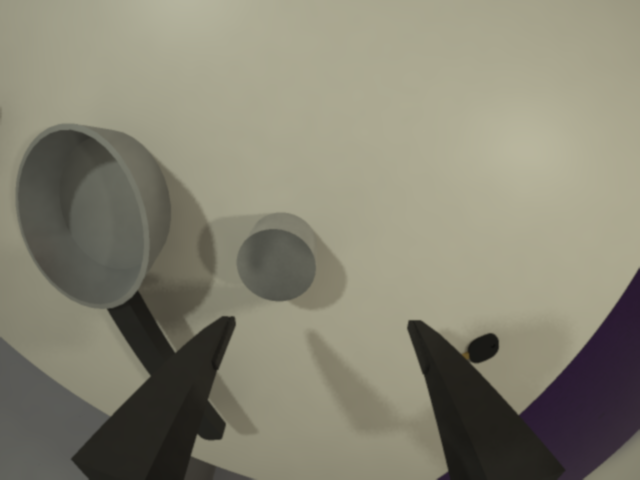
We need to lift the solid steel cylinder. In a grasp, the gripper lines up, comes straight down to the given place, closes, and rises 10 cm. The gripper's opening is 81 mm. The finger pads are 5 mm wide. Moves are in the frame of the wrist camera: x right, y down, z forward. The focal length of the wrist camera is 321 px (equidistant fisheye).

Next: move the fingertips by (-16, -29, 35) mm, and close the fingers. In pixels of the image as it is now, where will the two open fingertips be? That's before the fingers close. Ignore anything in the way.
(224, 254) and (365, 258)

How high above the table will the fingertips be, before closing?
16 mm

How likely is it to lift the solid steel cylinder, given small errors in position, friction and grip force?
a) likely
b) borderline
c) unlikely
a

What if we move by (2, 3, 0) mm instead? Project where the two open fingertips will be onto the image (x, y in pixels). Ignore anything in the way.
(240, 325) and (411, 329)

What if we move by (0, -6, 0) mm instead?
(235, 308) and (408, 312)
